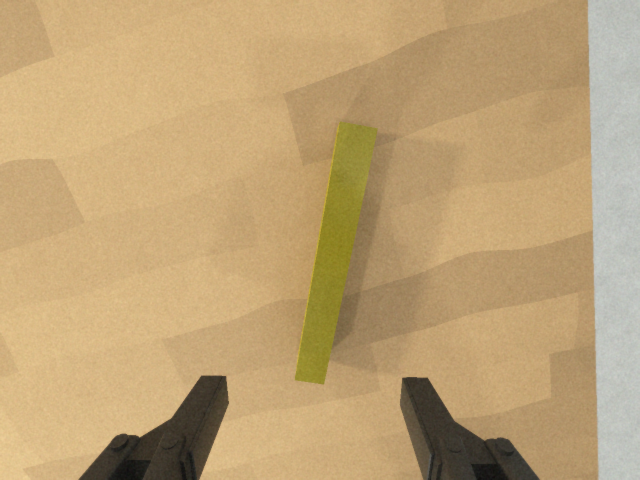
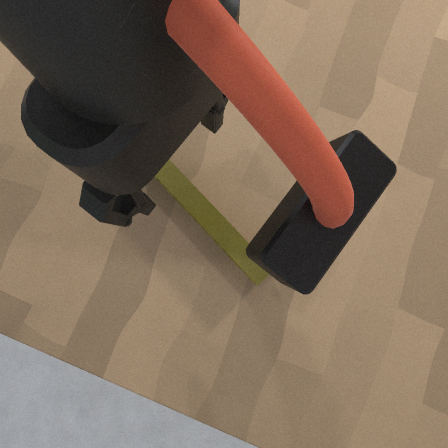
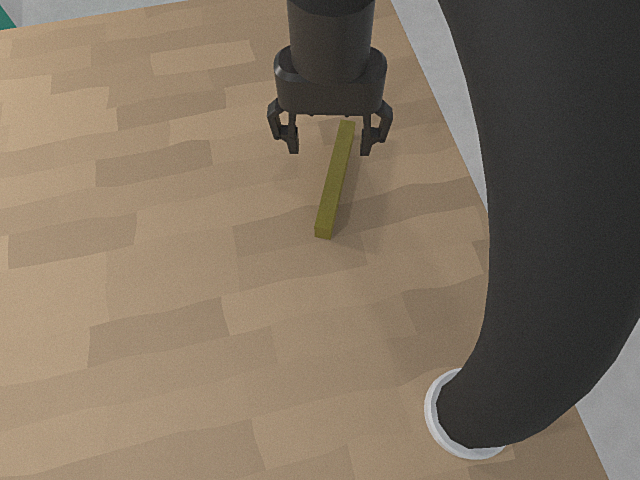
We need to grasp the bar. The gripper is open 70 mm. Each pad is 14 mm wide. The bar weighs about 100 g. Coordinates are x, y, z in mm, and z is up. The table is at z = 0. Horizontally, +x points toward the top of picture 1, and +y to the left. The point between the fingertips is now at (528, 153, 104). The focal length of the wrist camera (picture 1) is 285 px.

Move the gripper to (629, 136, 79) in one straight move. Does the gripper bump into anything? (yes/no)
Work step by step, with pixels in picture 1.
Path of the gripper's tip: (314, 390) to (356, 128)
Height above the table: 104 mm to 79 mm
Nothing is in the way.
Answer: no

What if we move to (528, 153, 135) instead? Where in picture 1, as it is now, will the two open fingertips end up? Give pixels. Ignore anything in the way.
(193, 471) and (428, 474)
